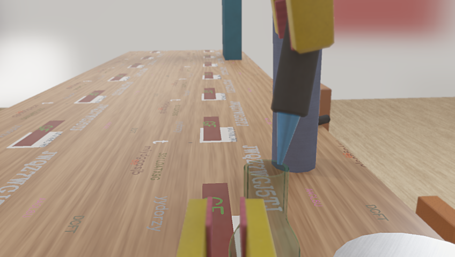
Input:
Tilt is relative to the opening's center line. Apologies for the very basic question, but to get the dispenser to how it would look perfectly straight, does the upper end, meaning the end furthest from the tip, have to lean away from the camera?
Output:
No

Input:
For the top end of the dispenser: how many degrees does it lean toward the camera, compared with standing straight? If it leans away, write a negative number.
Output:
-17.2°

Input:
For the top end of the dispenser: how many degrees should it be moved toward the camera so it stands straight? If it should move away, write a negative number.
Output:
+17.2°

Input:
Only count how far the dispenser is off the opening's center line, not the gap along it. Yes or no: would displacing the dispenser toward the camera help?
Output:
No

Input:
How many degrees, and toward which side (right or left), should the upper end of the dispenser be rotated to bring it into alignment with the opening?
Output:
8.6° to the left

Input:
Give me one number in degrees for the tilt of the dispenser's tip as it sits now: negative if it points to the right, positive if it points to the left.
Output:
+8.6°

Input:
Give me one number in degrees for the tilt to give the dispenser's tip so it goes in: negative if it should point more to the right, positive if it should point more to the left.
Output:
-8.6°

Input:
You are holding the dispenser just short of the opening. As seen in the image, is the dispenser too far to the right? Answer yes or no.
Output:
Yes
